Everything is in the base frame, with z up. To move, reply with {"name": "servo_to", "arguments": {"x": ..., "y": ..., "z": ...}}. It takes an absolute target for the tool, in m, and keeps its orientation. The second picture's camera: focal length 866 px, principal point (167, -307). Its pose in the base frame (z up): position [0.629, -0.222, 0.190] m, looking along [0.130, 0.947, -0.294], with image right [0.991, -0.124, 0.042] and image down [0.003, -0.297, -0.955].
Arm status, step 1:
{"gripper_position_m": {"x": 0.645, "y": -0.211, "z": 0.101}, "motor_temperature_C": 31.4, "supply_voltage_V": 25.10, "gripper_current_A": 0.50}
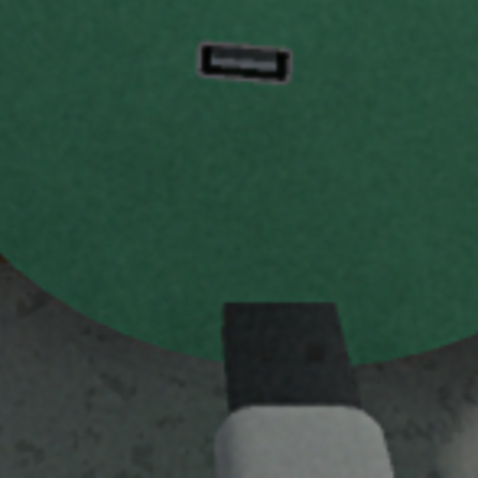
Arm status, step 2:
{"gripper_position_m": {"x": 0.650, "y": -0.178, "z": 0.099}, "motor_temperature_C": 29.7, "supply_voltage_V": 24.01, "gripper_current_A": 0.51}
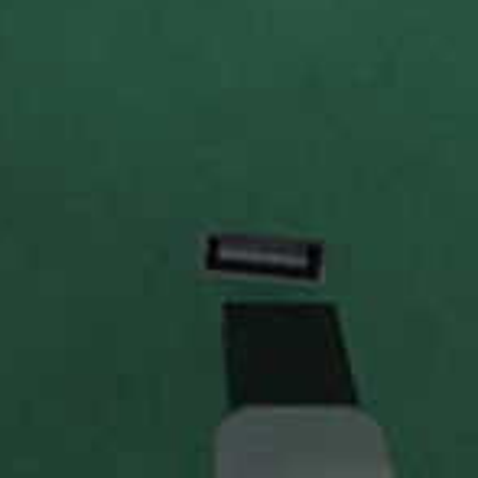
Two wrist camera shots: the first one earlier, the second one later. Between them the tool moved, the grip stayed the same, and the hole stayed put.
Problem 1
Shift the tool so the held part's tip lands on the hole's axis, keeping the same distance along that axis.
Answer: {"name": "servo_to", "arguments": {"x": 0.648, "y": -0.178, "z": 0.102}}
